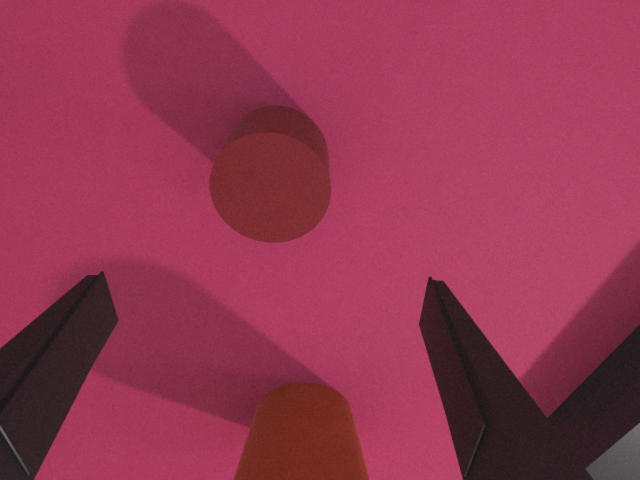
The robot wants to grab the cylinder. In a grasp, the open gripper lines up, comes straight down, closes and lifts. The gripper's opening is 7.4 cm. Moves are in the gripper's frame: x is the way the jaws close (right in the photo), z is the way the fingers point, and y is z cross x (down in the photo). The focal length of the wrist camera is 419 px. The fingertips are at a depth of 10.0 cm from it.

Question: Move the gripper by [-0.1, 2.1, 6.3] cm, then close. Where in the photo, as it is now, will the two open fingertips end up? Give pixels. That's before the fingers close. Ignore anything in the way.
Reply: [188, 234] and [378, 237]

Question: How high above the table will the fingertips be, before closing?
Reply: 2.1 cm

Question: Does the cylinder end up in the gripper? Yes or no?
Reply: No

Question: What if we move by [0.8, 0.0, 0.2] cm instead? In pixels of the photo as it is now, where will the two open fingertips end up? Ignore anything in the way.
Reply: [149, 292] and [455, 297]

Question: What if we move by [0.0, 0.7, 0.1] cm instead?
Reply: [119, 314] and [418, 319]

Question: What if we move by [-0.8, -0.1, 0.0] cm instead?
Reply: [77, 292] and [391, 297]

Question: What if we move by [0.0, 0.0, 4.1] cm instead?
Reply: [165, 213] and [395, 218]

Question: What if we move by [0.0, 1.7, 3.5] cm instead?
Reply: [168, 269] and [392, 272]

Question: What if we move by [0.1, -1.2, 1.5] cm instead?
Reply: [128, 219] and [420, 224]

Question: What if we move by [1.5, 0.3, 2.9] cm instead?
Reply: [205, 244] and [450, 248]
